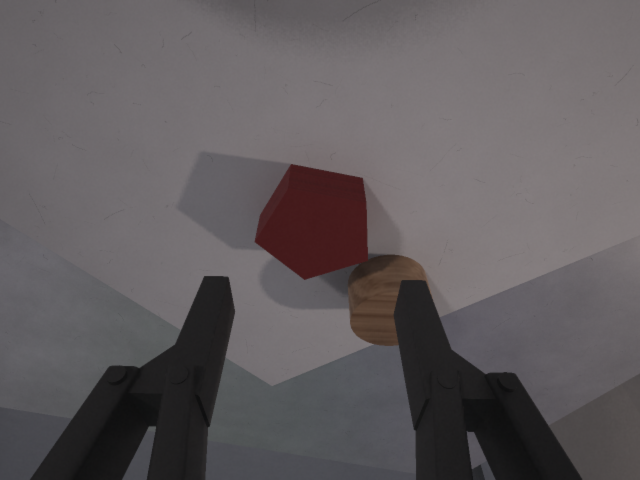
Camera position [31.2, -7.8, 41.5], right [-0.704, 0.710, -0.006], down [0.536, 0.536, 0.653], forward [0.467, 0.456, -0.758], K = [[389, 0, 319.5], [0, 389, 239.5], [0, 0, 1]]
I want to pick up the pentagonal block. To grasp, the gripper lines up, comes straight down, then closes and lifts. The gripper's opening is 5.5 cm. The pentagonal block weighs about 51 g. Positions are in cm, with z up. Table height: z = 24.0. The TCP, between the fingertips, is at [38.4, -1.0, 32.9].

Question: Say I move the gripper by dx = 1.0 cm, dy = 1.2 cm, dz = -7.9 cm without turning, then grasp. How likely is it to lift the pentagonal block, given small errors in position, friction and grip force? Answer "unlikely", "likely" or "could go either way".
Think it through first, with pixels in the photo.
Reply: Open fingertips: [267, 199] and [374, 201]
Their height above the table: 1.0 cm
Way in: a finger hits the pentagonal block at [265, 227].
Answer: unlikely

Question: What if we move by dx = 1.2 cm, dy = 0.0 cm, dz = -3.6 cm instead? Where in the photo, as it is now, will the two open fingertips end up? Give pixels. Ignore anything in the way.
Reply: [230, 242] and [362, 245]

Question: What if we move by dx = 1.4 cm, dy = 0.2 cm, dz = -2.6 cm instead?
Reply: [226, 265] and [362, 267]

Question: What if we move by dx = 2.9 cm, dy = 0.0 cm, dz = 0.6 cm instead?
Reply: [179, 347] and [334, 350]

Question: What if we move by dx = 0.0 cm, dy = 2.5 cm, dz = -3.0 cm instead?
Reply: [294, 269] and [424, 271]
